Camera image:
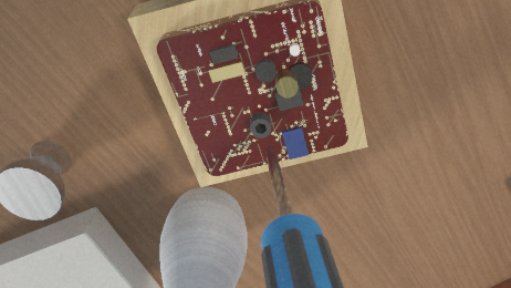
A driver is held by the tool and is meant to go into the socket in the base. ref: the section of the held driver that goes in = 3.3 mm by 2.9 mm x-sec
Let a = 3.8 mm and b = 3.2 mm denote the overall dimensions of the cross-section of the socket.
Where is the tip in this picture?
(270, 150)
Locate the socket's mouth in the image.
(260, 128)
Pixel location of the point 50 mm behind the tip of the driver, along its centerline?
(293, 244)
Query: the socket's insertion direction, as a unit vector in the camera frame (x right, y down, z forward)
[-0.09, -0.64, 0.76]
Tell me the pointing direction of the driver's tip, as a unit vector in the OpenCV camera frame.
[-0.18, -0.60, 0.78]
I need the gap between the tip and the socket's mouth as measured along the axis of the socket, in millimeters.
10 mm
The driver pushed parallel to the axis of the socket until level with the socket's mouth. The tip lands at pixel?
(269, 134)
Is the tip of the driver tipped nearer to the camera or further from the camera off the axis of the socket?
Further
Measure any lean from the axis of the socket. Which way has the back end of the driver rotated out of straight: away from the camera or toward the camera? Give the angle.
Toward the camera, 3°
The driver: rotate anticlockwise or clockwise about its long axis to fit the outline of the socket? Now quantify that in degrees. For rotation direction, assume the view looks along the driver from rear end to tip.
Anticlockwise, 12 deg
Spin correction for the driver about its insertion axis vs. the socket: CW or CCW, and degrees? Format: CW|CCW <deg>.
CCW 12
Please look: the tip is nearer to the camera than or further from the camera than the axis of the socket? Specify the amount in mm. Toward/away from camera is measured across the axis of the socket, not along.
Further, 2 mm
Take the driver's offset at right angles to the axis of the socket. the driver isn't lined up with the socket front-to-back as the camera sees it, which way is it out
back, away from the camera
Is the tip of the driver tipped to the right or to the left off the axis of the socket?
Left
